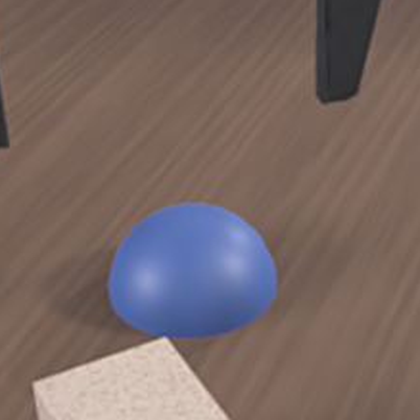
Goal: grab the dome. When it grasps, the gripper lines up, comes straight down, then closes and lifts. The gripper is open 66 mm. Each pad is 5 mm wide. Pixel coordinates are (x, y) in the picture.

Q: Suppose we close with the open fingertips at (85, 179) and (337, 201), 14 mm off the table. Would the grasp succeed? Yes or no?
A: No
